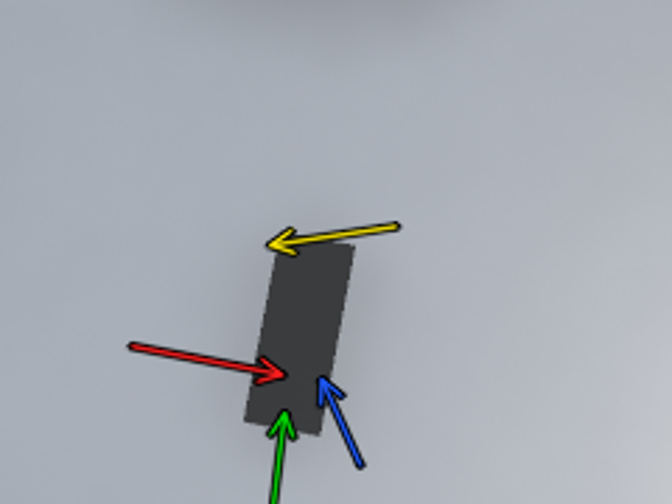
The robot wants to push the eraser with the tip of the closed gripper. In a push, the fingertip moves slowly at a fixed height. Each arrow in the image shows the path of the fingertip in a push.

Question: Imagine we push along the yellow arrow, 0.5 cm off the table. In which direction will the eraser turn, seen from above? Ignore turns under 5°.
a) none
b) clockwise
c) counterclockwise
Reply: c
